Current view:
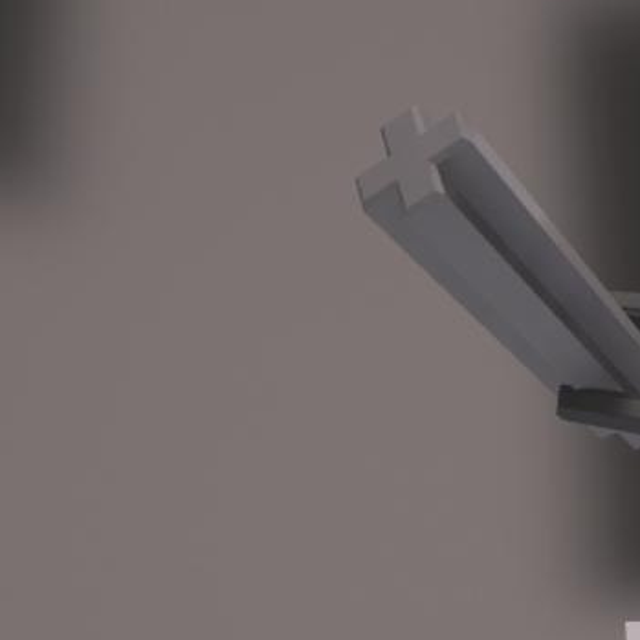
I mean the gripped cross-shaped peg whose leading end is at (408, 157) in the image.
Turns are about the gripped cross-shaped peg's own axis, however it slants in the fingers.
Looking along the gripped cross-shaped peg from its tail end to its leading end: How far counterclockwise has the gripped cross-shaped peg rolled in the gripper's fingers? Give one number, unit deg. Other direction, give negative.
-16
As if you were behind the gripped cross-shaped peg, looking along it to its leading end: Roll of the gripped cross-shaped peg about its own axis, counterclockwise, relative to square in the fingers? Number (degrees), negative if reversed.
-16
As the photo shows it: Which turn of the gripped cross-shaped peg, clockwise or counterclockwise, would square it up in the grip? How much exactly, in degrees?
16 degrees clockwise
